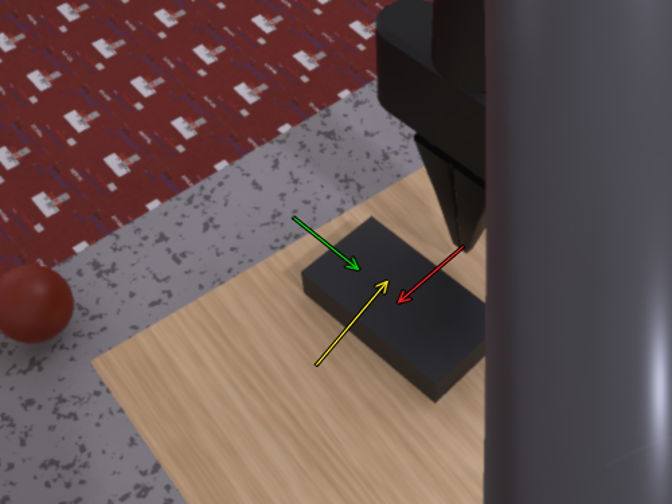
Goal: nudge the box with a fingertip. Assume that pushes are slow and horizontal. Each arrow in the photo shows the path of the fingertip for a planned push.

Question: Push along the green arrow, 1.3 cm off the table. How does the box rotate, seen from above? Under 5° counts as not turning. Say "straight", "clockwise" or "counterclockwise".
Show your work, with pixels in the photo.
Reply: The push goes from [293, 218] to [357, 269].
In the photo, it goes mostly right.
The center of mass is at [402, 305].
The push's line passes through the center of mass.
Pushing right, through the center of mass, slides it with almost no turn.
Answer: straight
